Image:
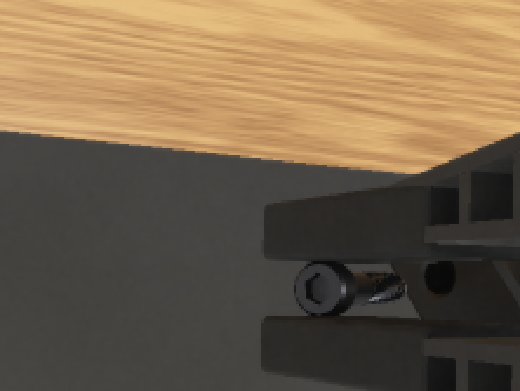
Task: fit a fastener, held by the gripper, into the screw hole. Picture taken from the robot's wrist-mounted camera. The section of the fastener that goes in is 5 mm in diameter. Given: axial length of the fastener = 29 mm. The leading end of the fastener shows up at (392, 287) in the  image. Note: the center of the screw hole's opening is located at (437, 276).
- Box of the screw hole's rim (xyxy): [422, 257, 453, 294]
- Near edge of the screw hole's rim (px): (453, 276)
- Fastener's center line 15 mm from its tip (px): (357, 288)
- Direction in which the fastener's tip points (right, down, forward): [0.41, 0.01, 0.91]
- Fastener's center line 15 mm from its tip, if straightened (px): (335, 286)
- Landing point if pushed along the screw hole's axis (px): (422, 288)

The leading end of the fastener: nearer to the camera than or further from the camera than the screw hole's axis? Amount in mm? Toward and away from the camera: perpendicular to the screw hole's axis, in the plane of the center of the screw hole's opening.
3.1 mm further

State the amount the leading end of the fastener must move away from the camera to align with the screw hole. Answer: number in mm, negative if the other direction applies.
-3.1

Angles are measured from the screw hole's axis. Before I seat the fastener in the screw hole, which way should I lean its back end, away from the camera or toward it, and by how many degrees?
Away from the camera, by 14 degrees.

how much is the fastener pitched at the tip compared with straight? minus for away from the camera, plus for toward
-14°

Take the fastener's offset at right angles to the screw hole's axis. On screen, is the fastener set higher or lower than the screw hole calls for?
lower

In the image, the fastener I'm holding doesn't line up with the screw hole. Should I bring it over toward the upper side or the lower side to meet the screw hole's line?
upper
